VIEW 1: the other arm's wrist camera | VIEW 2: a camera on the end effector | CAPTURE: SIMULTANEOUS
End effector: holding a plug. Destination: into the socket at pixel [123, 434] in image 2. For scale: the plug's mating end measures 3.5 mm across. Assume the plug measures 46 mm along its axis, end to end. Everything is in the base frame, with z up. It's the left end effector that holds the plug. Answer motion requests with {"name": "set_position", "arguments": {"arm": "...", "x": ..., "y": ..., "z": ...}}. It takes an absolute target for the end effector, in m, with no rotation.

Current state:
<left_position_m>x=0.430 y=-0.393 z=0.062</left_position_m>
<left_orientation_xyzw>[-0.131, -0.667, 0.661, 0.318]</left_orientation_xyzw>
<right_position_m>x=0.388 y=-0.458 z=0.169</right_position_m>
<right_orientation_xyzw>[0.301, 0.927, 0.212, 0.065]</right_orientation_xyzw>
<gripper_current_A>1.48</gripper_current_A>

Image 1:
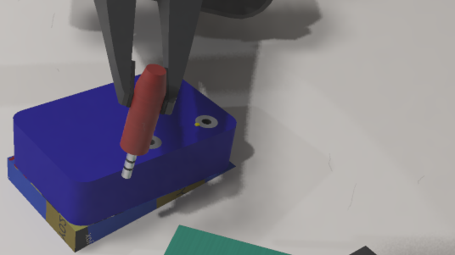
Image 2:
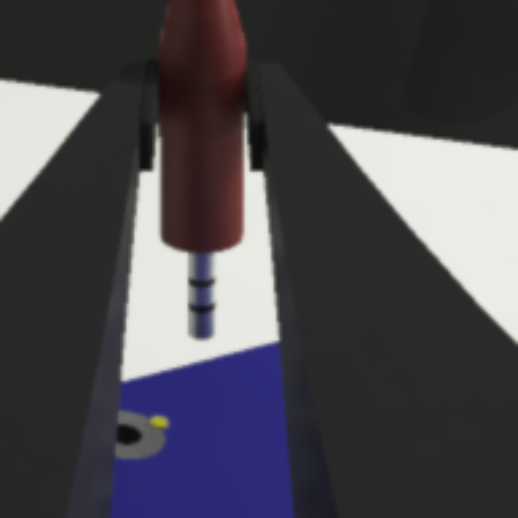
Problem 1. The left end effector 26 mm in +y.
{"name": "set_position", "arguments": {"arm": "left", "x": 0.430, "y": -0.367, "z": 0.062}}
